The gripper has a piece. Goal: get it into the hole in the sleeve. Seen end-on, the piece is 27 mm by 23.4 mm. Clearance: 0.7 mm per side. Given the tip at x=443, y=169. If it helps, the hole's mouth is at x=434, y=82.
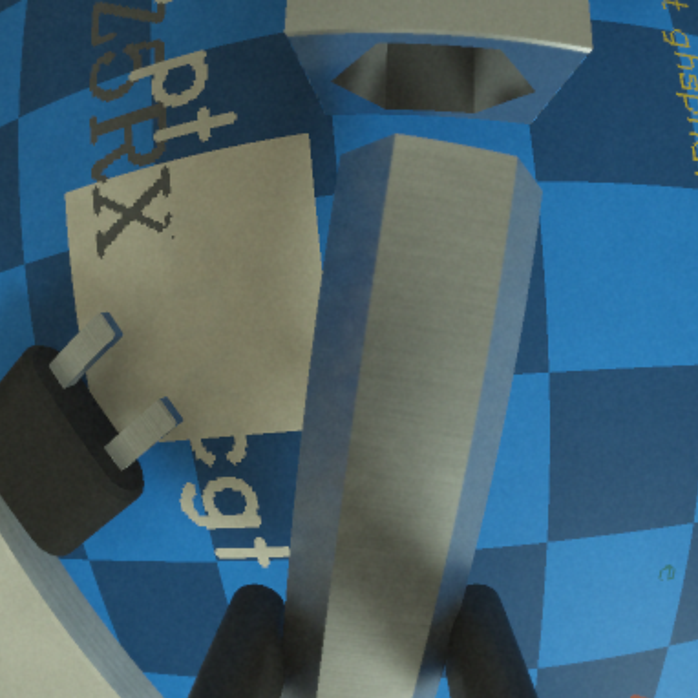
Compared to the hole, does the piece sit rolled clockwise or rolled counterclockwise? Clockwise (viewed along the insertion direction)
clockwise
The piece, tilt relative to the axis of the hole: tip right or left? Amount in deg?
6.7 degrees right
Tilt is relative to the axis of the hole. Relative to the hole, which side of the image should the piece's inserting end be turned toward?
Left
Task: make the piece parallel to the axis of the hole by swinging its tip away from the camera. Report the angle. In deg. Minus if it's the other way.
-2.6
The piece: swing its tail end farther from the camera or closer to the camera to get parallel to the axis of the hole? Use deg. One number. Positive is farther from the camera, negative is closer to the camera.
2.6
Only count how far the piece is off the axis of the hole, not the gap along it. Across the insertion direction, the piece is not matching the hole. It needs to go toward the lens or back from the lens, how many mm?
Back from the lens, 3 mm.
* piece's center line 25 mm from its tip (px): x=415, y=355
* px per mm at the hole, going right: 7.2
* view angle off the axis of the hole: 67.0 degrees
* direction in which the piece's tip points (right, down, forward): [0.15, -0.96, -0.25]
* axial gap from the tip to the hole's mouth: 14 mm
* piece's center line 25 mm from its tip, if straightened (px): x=437, y=356
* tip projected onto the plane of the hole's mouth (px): x=445, y=75
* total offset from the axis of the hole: 3 mm
